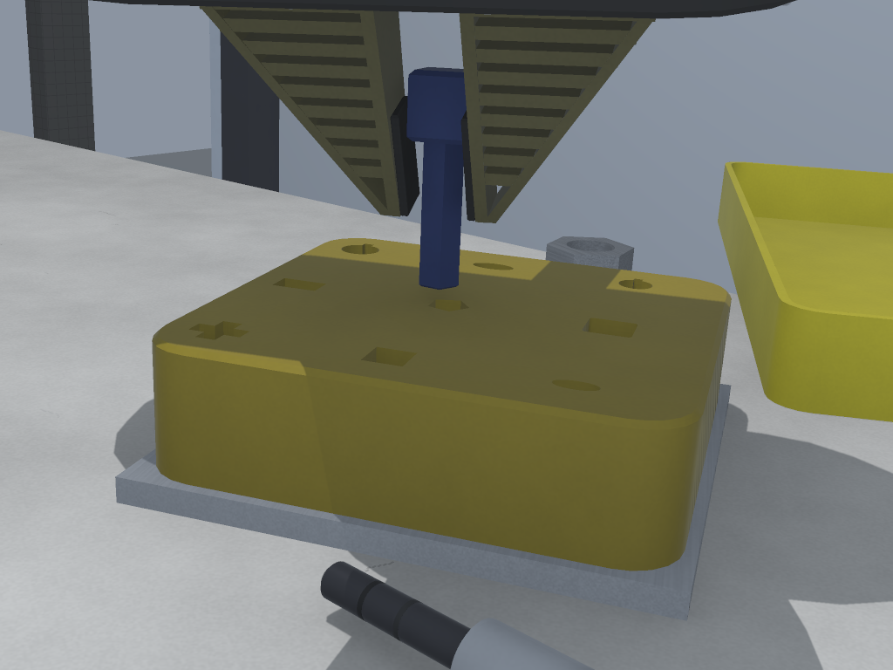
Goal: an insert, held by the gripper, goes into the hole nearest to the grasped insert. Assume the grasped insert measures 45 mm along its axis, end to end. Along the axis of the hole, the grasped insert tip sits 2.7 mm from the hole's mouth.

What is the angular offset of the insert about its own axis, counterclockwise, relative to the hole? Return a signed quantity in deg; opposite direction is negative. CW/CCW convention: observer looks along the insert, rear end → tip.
3
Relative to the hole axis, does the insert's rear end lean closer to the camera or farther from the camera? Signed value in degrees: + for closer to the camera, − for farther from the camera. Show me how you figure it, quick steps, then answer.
If it were straight, the insert would be seen about 74° from end-on
It's seen about 75° from end-on
Its rear end leans 75 - 74 = 1° farther from the camera, so its tip points closer to the camera
Answer: -1
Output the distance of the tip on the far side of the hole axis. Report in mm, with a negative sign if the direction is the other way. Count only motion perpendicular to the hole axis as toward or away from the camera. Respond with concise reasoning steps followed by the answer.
Tip at x=438, y=285, hole at x=448, y=305
Gap along the axis ≈ 2.7 mm
Pushed straight in, it lands at x=437, y=297
Its miss has a component of 7.0 px farther from the camera
Scale that way ≈ 1.33 px/mm
Offset = 7.0 / 1.33 = 5.3 mm
Answer: 5.3
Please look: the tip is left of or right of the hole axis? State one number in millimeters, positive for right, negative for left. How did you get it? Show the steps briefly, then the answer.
Tip at x=438, y=285, hole at x=448, y=305
Gap along the axis ≈ 2.7 mm
Pushed straight in, it lands at x=437, y=297
Its miss has a component of 11.3 px left
Scale that way ≈ 4.72 px/mm
Offset = 11.3 / 4.72 = 2.4 mm
Answer: -2.4
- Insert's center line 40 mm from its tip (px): x=445, y=94
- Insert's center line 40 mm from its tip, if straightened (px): x=447, y=94
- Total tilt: 1°
